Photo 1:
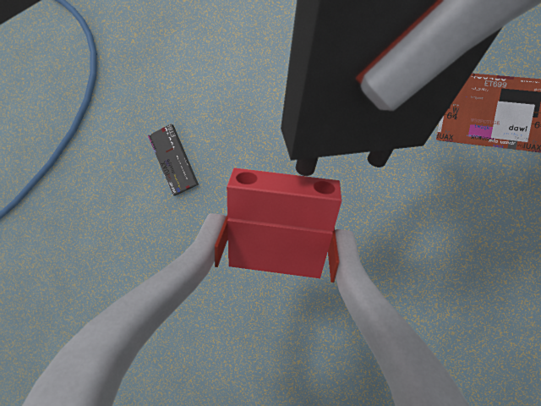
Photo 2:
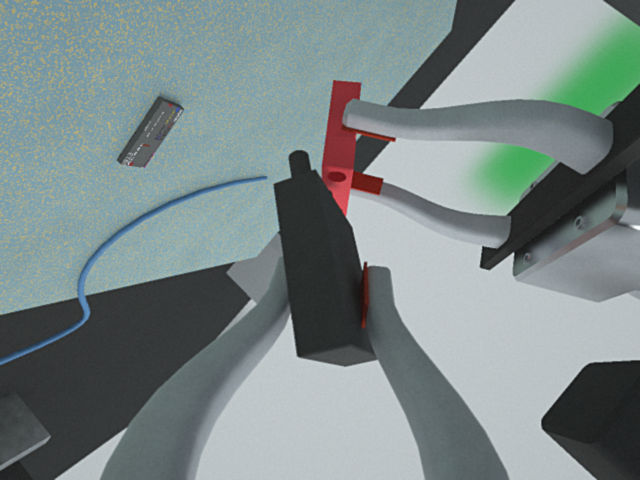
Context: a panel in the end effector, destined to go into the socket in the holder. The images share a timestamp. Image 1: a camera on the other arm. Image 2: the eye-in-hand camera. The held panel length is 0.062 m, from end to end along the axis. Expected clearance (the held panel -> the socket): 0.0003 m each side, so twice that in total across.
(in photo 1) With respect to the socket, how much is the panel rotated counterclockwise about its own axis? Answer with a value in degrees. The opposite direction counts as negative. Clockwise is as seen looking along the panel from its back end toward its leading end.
19
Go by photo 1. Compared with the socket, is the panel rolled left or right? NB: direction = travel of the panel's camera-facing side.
Right
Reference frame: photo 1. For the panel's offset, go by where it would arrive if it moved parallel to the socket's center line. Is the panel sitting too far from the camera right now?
Yes
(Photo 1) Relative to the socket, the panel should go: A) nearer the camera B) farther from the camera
A
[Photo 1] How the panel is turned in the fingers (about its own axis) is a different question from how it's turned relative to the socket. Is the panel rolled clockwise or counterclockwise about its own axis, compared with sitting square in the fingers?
Counterclockwise
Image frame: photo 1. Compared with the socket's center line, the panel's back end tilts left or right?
Right
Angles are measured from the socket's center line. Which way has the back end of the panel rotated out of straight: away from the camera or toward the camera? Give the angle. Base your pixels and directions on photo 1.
Toward the camera, 16°
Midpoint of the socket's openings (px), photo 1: (285,182)
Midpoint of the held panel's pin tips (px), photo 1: (341,165)
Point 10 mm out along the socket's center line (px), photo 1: (288,157)
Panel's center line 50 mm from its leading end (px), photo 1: (400,11)
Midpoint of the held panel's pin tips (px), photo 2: (312,175)
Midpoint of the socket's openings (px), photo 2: (335,194)
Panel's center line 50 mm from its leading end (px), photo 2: (338,315)
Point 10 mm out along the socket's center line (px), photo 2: (332,217)
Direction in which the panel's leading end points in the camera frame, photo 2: [-0.17, -0.89, 0.42]
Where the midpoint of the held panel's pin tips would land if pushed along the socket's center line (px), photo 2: (313,166)
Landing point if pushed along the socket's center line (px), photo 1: (338,175)
